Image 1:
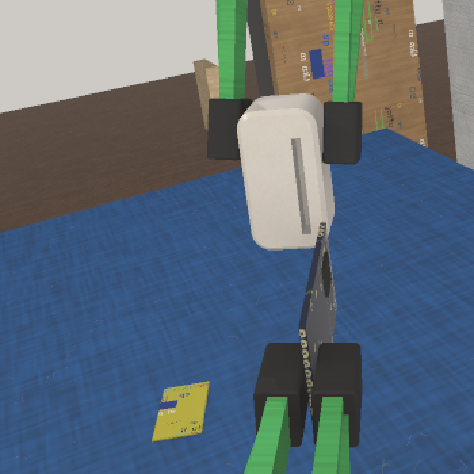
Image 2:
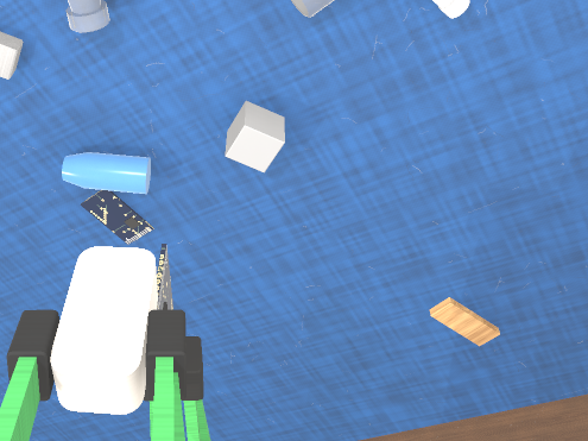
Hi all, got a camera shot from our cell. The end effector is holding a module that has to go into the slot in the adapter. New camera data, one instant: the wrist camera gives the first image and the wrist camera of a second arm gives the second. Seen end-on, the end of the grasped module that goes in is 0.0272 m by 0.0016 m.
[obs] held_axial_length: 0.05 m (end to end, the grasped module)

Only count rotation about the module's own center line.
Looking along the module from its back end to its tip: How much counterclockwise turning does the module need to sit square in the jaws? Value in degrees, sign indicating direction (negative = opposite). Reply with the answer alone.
-4.5
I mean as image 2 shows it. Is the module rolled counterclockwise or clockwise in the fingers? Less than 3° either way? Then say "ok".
Clockwise
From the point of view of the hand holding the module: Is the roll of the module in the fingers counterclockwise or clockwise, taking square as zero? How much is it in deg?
Counterclockwise, 4.5°
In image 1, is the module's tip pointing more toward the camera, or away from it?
Away
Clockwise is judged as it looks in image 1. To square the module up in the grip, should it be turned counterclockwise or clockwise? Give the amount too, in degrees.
Clockwise, 4.5°
